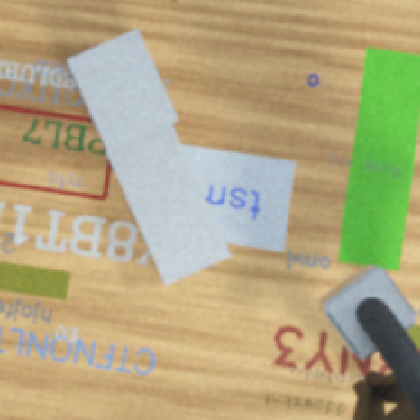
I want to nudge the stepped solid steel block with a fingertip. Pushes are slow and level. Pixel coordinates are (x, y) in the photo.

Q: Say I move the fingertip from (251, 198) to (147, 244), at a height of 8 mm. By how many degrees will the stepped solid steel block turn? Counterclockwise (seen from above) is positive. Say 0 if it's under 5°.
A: -32
